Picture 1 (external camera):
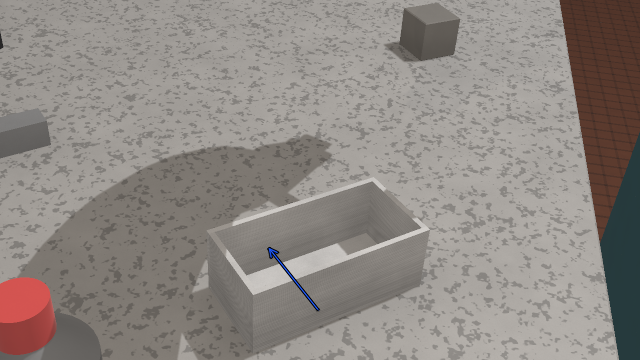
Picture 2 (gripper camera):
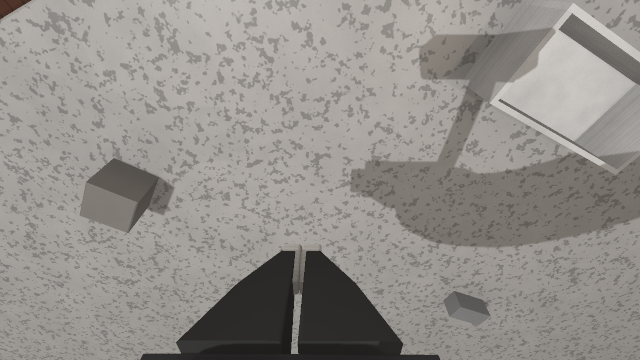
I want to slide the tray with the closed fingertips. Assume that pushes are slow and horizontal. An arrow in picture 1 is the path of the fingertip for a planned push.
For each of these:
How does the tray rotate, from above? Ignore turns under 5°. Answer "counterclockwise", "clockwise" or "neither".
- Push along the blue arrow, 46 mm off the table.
clockwise
